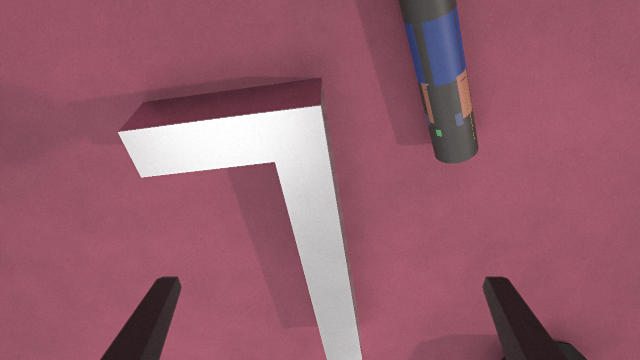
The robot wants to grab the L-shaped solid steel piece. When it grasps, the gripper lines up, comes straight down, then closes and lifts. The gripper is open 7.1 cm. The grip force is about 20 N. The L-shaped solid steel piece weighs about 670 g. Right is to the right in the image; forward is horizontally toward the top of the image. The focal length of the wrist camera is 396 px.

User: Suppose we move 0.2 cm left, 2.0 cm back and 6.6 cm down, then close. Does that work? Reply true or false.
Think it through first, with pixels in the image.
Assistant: Open fingertips: [235, 181] and [414, 180]
Their height above the table: 1.0 cm
Way in: clear.
The fingers overlap it by 1.2 cm from their tips.
Width at the pads: 1.8 cm
Once gripped, the pads press on it about 5° from head-on.
Weight: about 670 g
Center of mass: [300, 224], 2.3 cm horizontally from the middle of where it's gripped
The pads can hold that.
Answer: true

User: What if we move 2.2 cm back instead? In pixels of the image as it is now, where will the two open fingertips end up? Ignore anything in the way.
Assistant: [197, 334] and [463, 335]

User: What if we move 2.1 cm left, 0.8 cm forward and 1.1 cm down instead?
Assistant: [102, 221] and [391, 219]

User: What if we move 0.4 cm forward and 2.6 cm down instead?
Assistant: [204, 197] and [458, 196]

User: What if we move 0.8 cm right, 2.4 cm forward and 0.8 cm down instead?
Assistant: [205, 179] and [539, 177]

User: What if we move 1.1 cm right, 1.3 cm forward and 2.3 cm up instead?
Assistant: [189, 343] and [616, 345]

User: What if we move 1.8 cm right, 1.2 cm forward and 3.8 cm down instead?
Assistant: [269, 153] and [513, 150]
